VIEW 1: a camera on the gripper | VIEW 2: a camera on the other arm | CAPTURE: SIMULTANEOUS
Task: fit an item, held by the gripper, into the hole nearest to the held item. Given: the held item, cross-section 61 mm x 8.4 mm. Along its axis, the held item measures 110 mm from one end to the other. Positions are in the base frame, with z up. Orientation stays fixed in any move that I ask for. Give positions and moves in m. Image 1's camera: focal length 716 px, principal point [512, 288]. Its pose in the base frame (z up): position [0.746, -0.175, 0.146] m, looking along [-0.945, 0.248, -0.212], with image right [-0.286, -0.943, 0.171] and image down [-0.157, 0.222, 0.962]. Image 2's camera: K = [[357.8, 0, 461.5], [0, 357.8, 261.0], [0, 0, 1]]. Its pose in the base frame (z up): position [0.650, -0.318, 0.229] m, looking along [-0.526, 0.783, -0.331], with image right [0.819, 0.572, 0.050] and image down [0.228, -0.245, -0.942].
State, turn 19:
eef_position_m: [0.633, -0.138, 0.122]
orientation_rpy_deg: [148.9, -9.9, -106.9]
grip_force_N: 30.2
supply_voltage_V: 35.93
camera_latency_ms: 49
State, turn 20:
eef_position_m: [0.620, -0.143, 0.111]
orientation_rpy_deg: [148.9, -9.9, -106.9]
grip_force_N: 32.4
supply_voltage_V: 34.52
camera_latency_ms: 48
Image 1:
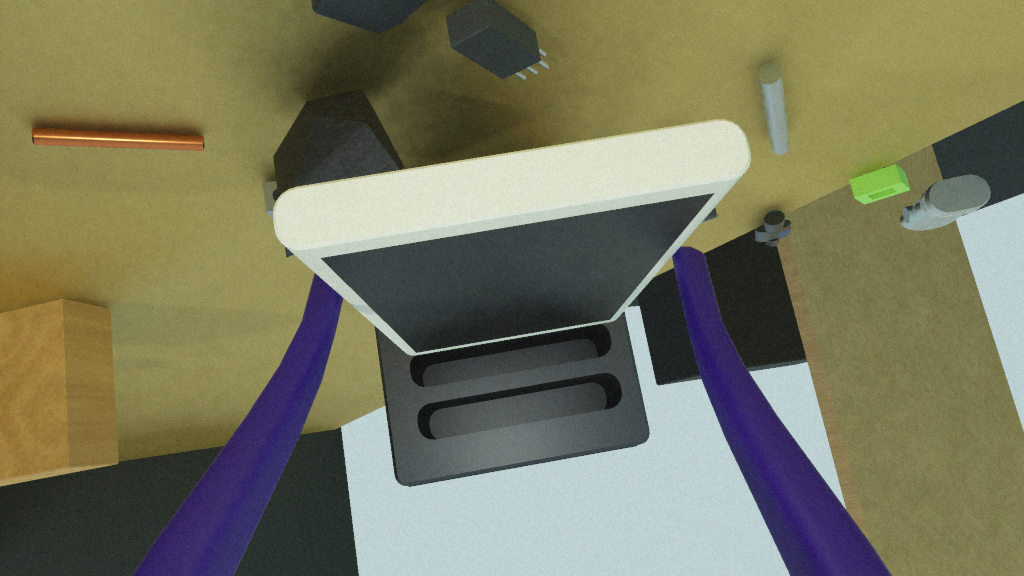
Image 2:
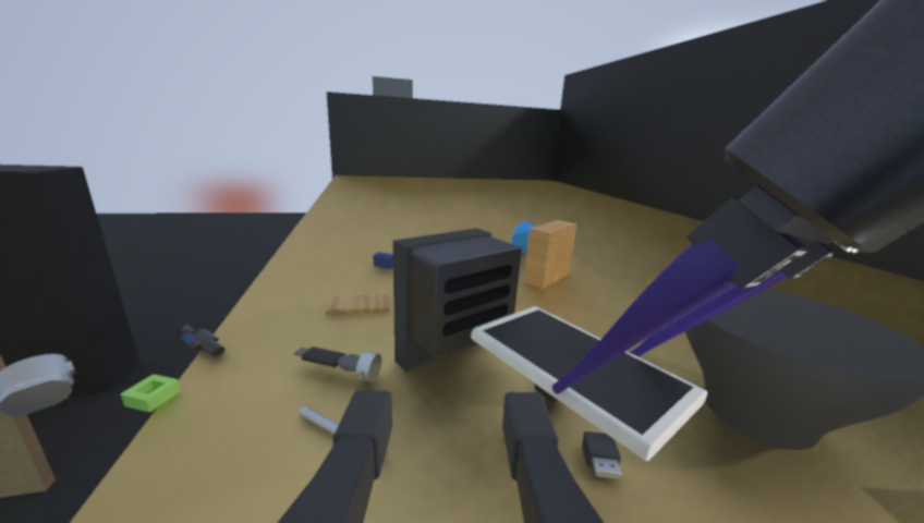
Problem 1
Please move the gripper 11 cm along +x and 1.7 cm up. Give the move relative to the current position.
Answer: [0.110, 0.000, 0.017]

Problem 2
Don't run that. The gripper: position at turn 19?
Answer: [0.633, -0.138, 0.122]

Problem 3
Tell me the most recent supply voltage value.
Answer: 34.52 V

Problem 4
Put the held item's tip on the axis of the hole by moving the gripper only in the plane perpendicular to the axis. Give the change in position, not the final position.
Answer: [0.000, 0.001, 0.005]
